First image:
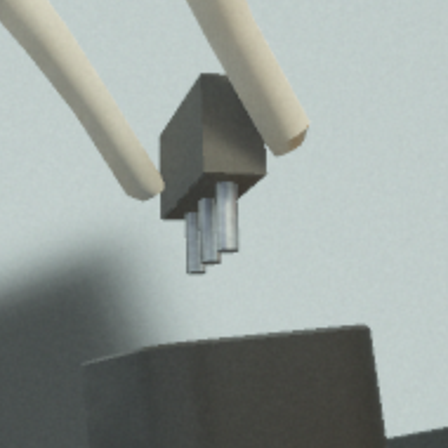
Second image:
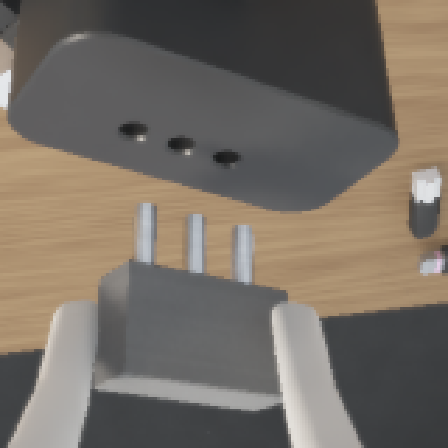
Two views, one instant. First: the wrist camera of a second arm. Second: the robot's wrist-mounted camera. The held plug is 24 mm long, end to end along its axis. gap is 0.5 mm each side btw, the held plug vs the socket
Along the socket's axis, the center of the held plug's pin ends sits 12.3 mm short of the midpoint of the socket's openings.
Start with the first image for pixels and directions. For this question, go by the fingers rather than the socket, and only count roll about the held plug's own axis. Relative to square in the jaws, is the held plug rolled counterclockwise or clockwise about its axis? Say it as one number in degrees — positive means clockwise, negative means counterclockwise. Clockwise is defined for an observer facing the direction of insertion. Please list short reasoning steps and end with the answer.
Across its leading end, its midline runs from (202, 262) to (220, 262)
Square in the fingers, that would run from (204, 261) to (218, 263)
So it's rolled about 30° clockwise
Answer: 30
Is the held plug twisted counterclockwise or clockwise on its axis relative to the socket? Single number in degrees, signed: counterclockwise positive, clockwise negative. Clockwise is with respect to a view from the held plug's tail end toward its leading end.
-1
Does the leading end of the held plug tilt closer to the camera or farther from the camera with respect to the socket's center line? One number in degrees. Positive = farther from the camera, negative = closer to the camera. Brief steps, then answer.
Leading end at (211, 262)
20 mm back along its center line: (206, 135)
If it were straight, that would be at (195, 133)
The difference has a component of 2.8 px farther from the camera
At about 1.84 px/mm, that's 2.8 / 1.84 = 1.5 mm
Its tail end leans asin(1.5 / 20) = 4° that way, so its leading end points closer to the camera
Answer: -4
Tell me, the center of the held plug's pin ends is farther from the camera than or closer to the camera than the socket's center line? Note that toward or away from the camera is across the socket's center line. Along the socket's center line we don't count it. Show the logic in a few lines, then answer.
The first image: leading end at (211, 262), socket at (232, 343)
The second image: leading end at (194, 218), socket at (181, 146)
Let g be the gap along the axis, d the offset away from the first image's camera, and s the offset to the right in the first image
s ≈ -1.6 mm
In the first image it looks 12.3 mm out along the axis: 1.0 g - 0.03 d = 12.3
In the second image it looks 1.9 mm across the axis (right is positive): 0.66 d - 0.75 s = 1.9
Solving: g = 12.3 mm, d = 1.1 mm
Answer: Farther
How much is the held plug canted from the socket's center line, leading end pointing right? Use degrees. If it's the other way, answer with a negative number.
-5
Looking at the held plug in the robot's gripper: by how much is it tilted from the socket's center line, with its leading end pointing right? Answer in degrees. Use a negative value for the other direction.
-5
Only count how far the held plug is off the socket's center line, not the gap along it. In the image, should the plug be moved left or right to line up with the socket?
Right
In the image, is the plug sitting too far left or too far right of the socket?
Left
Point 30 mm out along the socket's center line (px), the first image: (207, 144)
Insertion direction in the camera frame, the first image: [0.10, 0.99, -0.12]
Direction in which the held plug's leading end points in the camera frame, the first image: [0.01, 0.98, -0.18]
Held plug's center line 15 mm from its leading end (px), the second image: (194, 322)
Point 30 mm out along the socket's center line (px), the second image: (181, 338)
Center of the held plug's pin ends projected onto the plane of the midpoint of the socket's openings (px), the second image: (193, 145)
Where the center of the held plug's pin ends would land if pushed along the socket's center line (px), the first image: (221, 344)
